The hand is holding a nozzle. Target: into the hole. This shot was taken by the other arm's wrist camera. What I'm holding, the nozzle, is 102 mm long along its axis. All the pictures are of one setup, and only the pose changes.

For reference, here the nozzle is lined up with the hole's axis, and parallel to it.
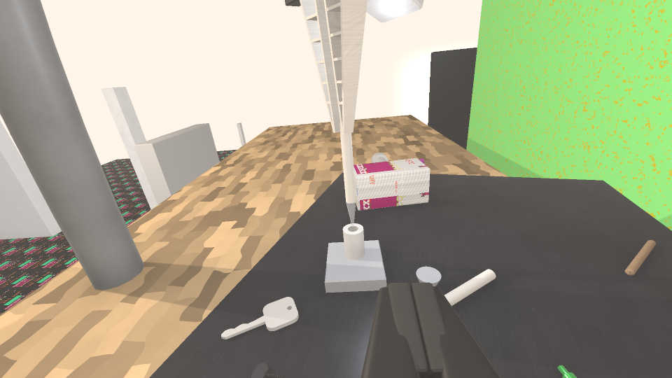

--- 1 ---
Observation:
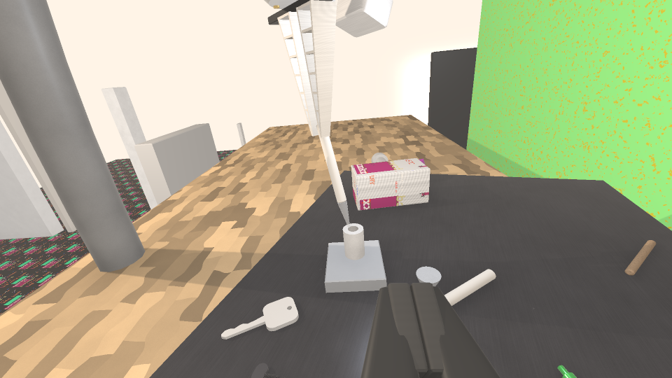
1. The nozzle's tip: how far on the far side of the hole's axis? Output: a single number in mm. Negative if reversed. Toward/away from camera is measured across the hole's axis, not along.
0
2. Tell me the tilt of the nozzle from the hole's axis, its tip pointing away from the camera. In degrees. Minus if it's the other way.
-17
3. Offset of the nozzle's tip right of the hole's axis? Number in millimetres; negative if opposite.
-4
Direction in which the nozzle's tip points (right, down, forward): [0.27, 0.96, 0.09]

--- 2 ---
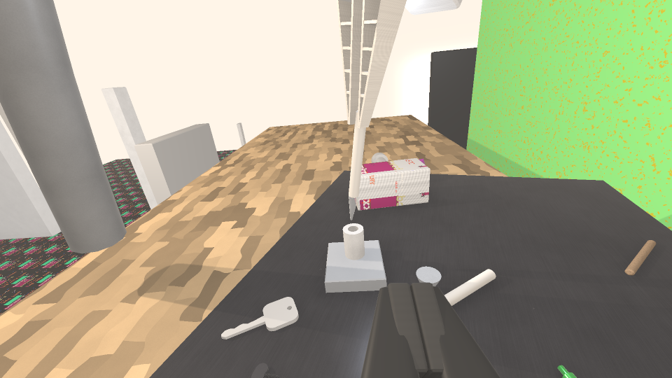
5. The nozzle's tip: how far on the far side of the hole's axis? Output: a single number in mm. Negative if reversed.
1
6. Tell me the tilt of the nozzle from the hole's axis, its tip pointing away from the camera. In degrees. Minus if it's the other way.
4
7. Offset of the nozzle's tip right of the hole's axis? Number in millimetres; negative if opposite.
-1
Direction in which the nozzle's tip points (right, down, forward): [-0.06, 0.89, 0.46]

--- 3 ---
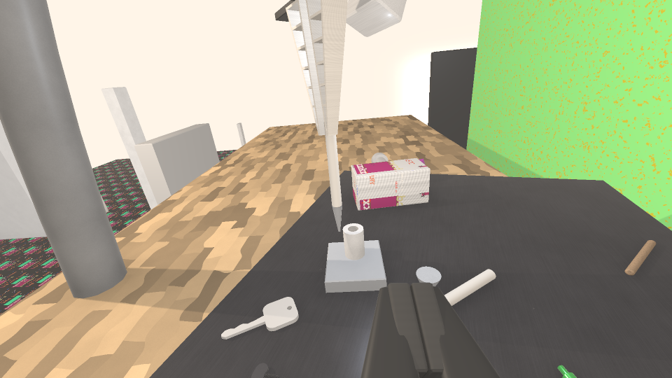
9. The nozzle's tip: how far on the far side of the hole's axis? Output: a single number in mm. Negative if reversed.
-5
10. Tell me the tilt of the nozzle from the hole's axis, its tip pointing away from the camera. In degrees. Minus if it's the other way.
-6
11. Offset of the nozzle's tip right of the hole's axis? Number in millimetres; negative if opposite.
-13
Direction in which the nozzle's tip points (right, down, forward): [0.09, 0.95, 0.29]

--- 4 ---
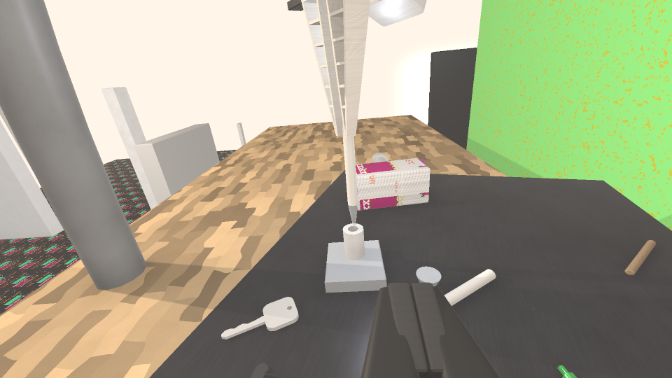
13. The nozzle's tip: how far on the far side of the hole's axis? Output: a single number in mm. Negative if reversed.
1
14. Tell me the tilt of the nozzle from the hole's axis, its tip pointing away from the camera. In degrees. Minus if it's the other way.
0
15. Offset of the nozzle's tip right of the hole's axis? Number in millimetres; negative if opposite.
1
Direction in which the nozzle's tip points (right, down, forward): [0.09, 0.91, 0.40]

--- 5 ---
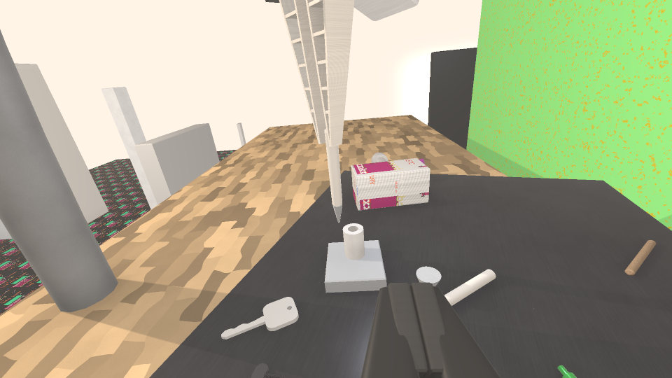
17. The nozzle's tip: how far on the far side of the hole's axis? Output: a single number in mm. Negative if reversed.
4
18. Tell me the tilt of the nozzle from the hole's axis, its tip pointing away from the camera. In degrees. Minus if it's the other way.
19
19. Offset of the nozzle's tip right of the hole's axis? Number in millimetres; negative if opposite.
-13
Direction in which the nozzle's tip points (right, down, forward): [0.07, 0.74, 0.67]

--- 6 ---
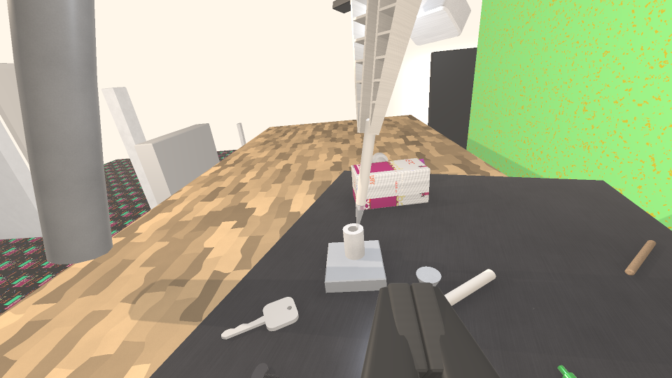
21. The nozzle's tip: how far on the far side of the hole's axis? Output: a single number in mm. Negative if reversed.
-2
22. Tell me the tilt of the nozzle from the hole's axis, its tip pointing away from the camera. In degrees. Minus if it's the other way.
1
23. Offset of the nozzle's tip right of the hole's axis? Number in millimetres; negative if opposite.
4
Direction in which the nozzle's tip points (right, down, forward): [-0.08, 0.91, 0.41]

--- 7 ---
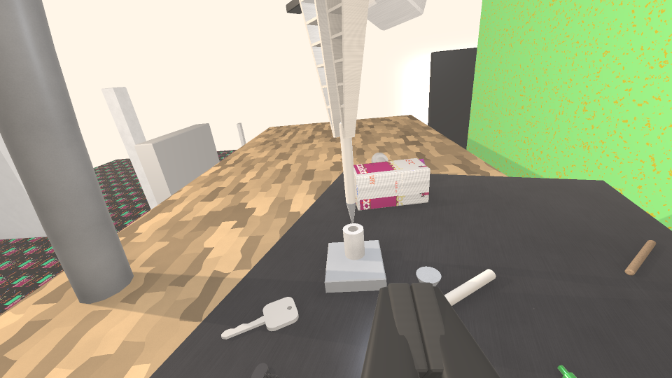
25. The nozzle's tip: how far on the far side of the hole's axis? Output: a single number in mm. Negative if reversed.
7
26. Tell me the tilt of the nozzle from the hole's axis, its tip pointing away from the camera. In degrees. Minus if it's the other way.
9
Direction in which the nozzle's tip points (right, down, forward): [0.09, 0.84, 0.54]
